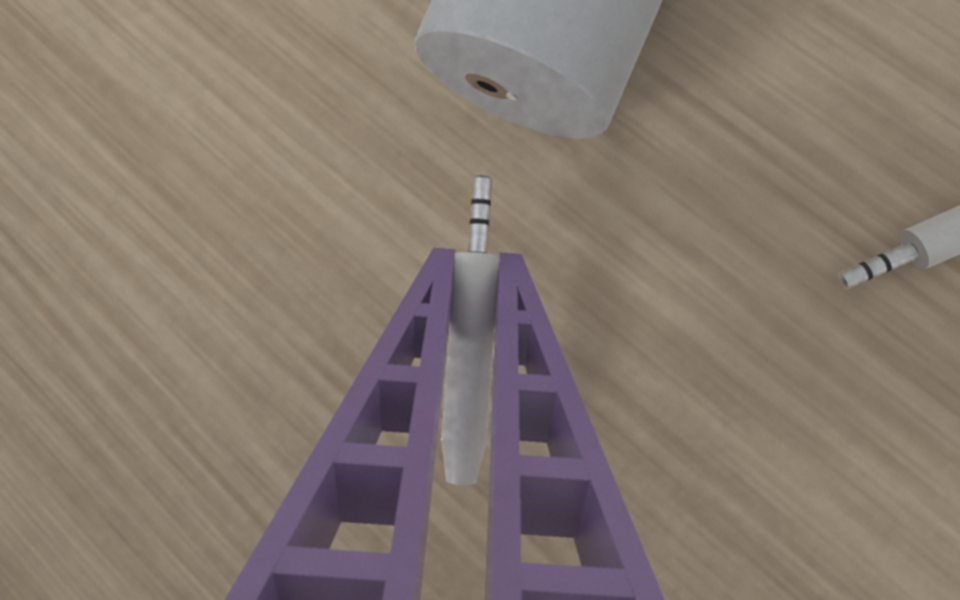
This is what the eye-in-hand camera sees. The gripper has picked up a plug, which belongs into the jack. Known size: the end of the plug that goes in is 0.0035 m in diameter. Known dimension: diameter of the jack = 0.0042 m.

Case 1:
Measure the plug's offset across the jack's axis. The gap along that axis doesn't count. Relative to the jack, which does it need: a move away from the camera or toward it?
away
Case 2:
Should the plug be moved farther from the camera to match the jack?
Yes
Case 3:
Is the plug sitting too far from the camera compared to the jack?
No
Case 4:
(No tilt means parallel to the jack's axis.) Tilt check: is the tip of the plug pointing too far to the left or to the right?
left
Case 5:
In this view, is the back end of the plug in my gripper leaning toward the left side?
No
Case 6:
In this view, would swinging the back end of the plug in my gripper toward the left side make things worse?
No
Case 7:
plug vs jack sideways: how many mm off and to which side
6 mm, right
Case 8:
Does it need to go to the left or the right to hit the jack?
left
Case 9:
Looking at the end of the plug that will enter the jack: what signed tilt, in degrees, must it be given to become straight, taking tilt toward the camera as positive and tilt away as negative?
3°
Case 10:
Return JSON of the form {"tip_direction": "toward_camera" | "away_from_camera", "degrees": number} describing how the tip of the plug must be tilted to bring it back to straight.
{"tip_direction": "toward_camera", "degrees": 3}
